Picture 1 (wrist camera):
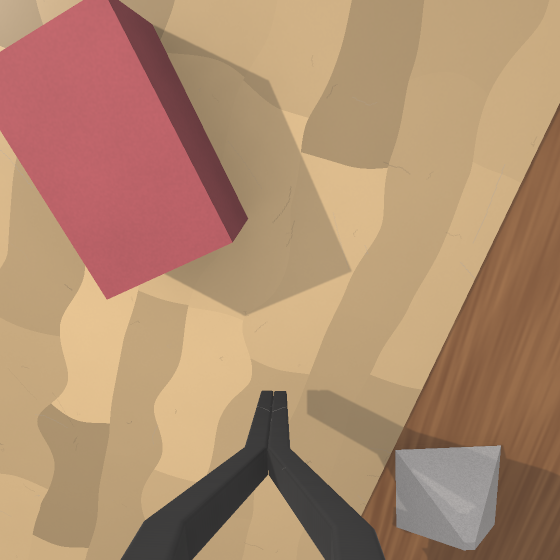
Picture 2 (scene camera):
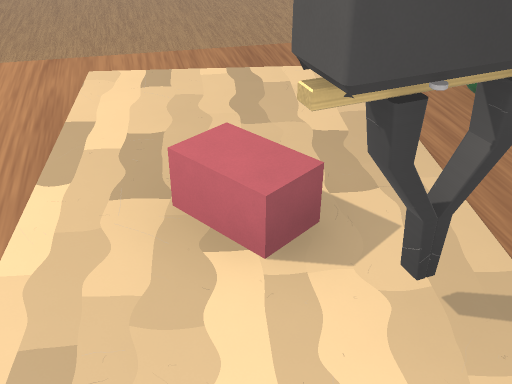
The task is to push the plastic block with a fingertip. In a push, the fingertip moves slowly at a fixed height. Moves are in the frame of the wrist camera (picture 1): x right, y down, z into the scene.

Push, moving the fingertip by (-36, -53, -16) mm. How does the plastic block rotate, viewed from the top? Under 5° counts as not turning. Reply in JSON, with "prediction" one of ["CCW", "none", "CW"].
{"prediction": "CW"}
